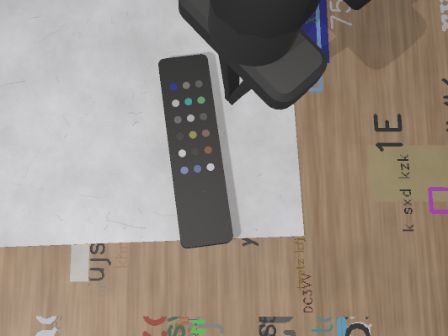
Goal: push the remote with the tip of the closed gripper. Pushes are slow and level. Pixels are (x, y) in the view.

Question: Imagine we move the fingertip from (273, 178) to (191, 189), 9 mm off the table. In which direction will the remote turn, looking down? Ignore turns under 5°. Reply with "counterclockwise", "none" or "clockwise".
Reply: clockwise
